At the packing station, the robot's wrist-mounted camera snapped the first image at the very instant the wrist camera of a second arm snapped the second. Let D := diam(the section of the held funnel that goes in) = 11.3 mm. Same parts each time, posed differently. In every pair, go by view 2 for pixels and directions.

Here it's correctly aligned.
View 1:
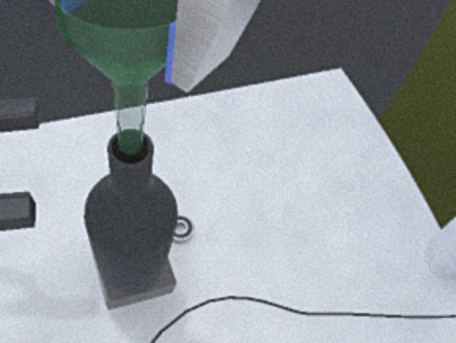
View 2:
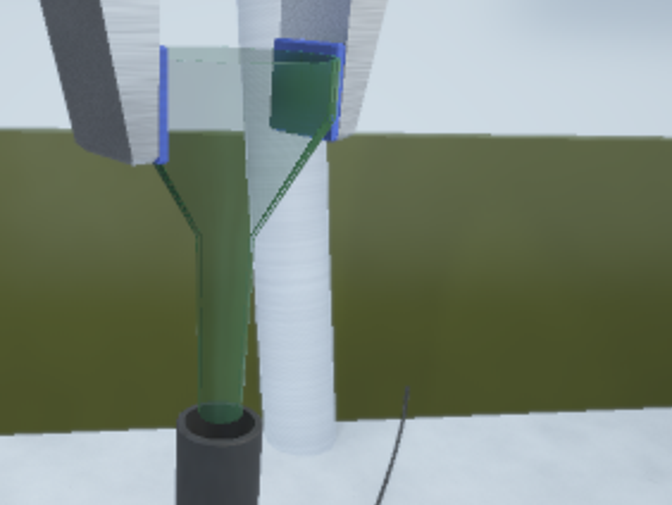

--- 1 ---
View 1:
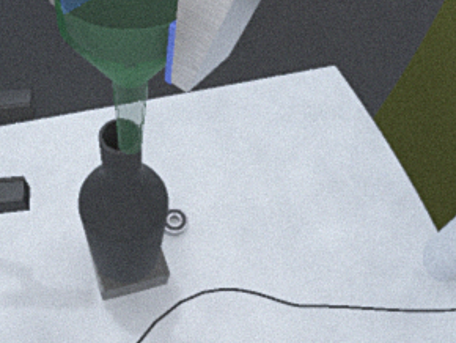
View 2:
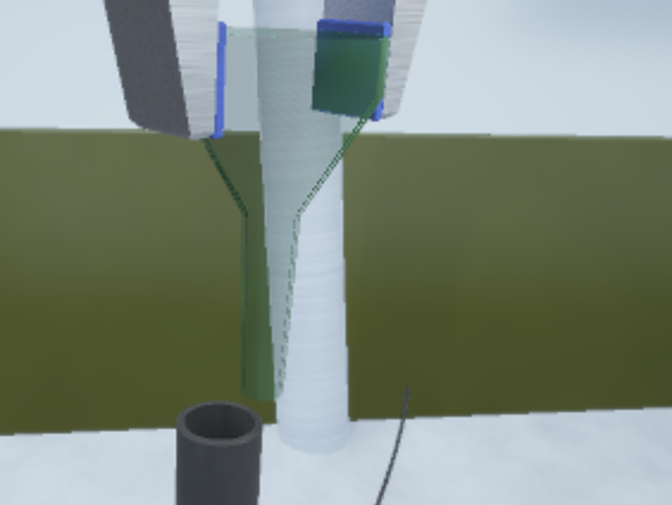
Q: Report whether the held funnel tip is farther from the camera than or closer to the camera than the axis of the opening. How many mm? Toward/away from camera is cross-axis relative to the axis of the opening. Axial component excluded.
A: farther, 3.6 mm
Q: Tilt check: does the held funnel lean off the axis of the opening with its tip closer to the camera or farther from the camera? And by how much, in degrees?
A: 0°
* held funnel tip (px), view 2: (261, 390)
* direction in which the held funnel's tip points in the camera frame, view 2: [-0.04, 0.92, 0.38]

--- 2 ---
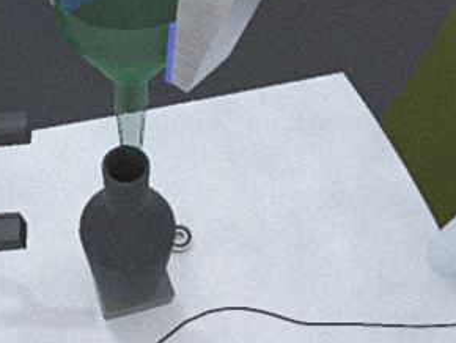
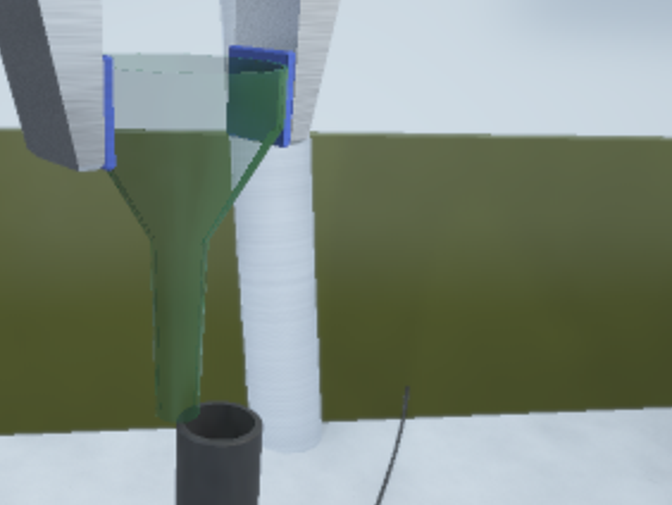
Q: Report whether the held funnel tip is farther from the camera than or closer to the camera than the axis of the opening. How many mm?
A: farther, 3.2 mm
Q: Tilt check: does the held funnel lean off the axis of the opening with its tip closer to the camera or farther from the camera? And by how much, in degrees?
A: 0°
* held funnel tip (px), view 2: (177, 412)
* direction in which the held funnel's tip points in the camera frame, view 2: [-0.04, 0.92, 0.39]

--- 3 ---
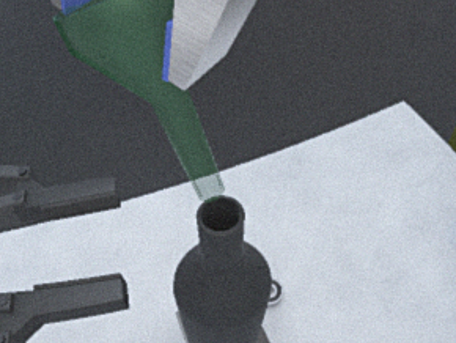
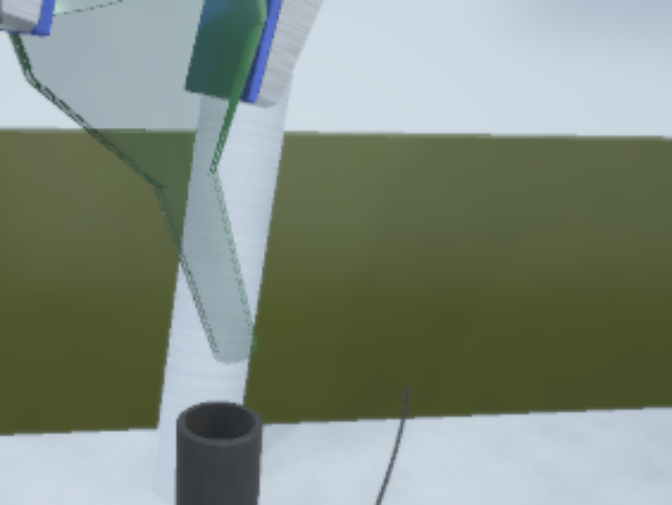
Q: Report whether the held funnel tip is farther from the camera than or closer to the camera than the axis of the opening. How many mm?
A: closer, 3.2 mm
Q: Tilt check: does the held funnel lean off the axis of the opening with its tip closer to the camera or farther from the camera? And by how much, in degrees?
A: farther, 13°
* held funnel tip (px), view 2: (235, 348)
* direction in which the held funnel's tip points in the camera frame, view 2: [0.22, 0.80, 0.56]

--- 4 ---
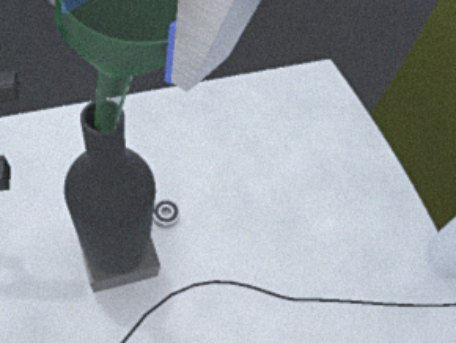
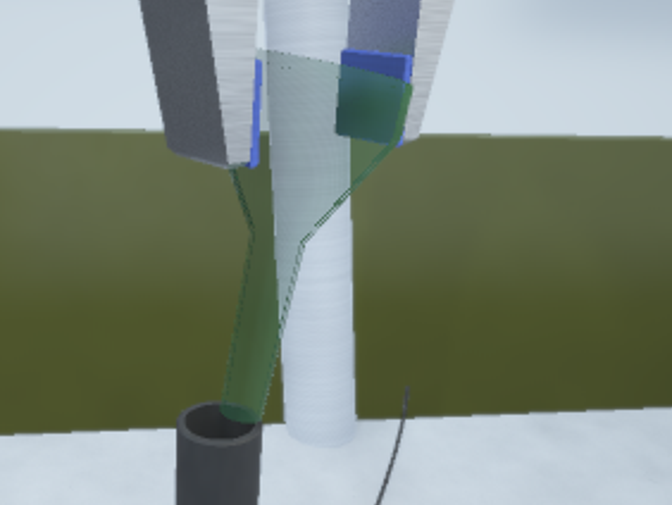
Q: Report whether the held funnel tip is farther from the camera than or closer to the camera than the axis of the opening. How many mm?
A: farther, 1.4 mm
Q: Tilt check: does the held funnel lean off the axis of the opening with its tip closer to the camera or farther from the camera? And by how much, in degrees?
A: closer, 8°
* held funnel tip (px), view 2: (240, 414)
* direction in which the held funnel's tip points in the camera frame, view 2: [-0.19, 0.95, 0.25]

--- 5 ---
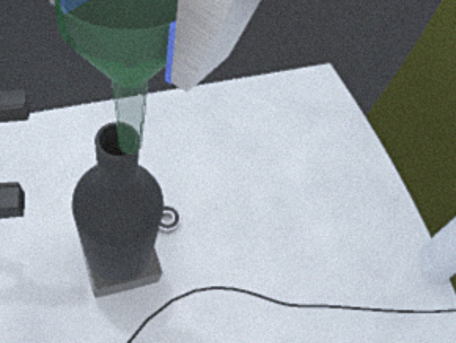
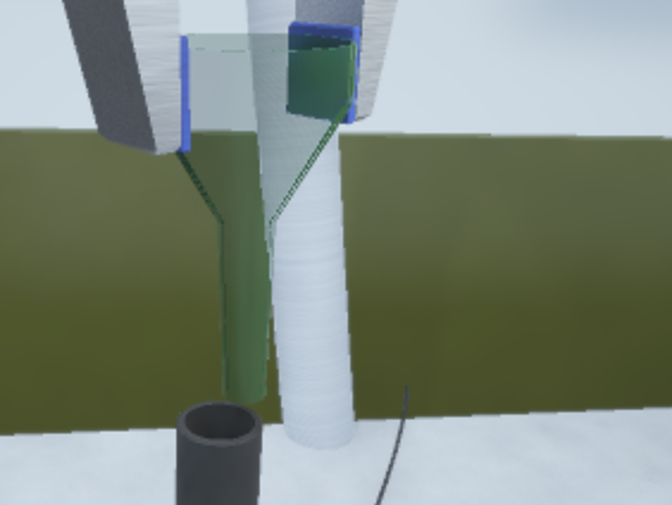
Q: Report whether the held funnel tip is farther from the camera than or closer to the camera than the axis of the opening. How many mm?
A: farther, 4.8 mm
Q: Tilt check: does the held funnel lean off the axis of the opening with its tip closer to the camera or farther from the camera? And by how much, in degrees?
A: farther, 1°
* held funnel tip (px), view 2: (244, 393)
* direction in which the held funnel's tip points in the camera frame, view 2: [-0.01, 0.91, 0.40]
